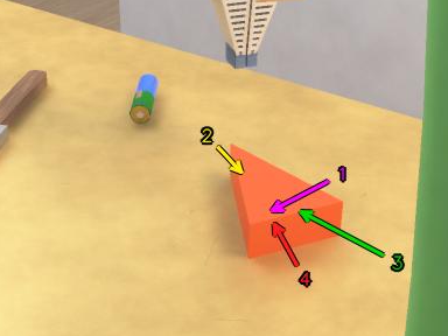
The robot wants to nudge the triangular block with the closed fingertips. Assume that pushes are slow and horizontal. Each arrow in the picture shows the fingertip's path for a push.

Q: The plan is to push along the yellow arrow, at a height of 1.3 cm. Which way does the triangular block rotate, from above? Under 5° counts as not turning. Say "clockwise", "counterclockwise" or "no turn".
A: no turn
